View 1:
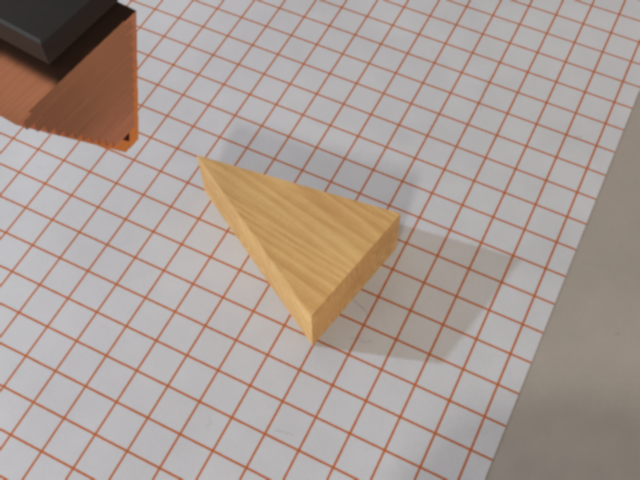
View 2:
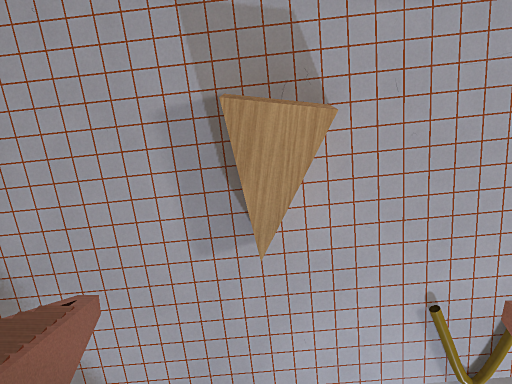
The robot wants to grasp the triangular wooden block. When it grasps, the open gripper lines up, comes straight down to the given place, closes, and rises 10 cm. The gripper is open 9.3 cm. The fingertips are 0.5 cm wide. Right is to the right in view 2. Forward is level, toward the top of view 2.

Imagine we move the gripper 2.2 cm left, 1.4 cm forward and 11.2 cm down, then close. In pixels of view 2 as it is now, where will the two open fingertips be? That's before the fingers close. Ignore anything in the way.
(138, 149) and (328, 151)

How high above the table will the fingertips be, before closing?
1.1 cm

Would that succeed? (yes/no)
yes

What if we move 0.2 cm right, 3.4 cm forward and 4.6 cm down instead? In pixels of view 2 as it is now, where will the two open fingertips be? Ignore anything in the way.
(148, 127) and (444, 130)

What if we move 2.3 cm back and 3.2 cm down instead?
(145, 308) and (432, 312)

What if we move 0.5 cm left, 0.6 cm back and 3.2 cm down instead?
(125, 263) and (423, 266)
